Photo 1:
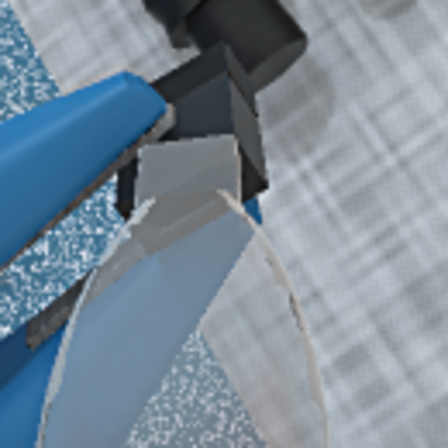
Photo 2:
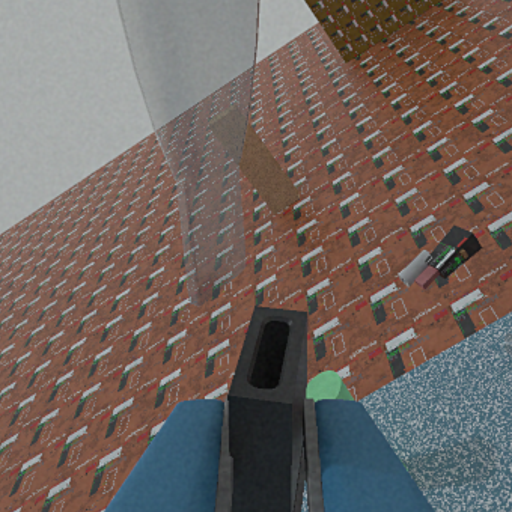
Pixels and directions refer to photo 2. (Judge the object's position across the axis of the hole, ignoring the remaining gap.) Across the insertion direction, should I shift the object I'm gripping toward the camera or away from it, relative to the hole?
I should shift it toward the camera.

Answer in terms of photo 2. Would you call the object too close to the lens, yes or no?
No

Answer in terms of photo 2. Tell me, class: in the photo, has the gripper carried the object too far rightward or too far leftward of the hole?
It has carried it too far leftward.

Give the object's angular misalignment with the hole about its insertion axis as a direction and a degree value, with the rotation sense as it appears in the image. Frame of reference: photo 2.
clockwise 24 deg

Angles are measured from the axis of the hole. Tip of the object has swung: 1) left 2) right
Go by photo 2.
2

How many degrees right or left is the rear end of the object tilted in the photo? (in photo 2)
3° left.

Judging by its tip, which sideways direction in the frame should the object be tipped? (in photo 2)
Left
